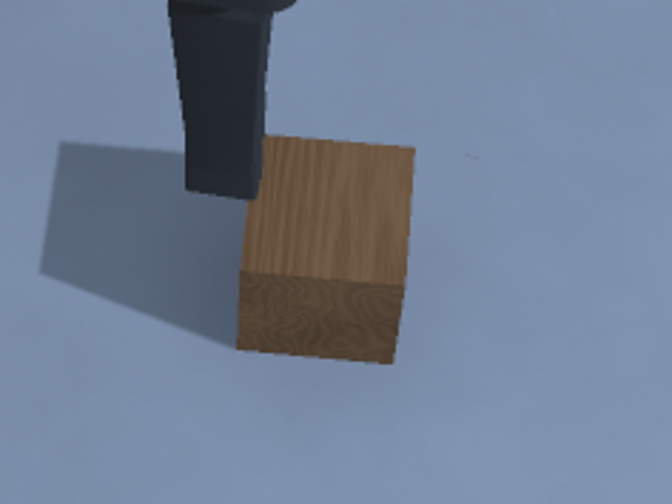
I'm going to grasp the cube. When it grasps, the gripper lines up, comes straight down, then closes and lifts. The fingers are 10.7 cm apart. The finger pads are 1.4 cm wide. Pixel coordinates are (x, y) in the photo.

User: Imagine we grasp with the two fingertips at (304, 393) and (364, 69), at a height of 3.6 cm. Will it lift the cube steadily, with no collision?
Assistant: Yes
